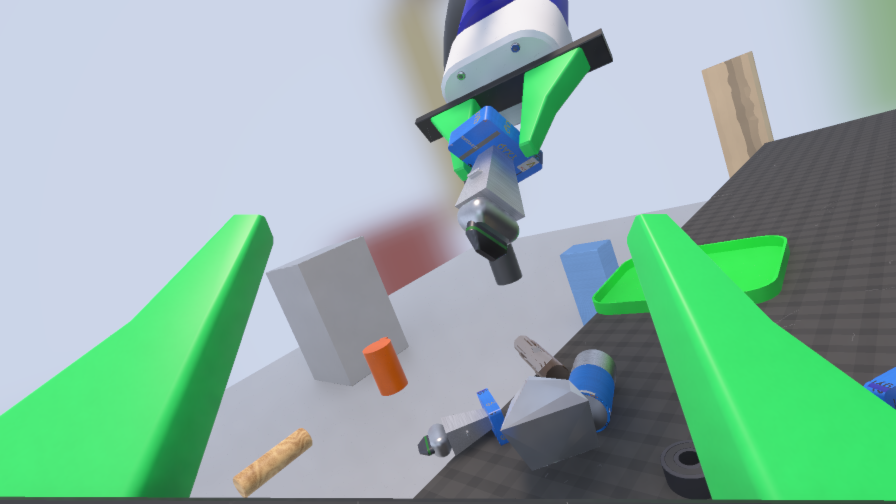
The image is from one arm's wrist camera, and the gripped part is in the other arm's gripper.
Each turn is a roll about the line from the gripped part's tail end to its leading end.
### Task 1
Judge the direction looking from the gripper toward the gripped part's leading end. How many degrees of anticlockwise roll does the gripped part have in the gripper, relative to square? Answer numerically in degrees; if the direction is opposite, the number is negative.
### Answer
-14
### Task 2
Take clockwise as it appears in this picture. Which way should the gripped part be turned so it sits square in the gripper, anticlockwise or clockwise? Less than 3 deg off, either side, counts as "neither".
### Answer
clockwise
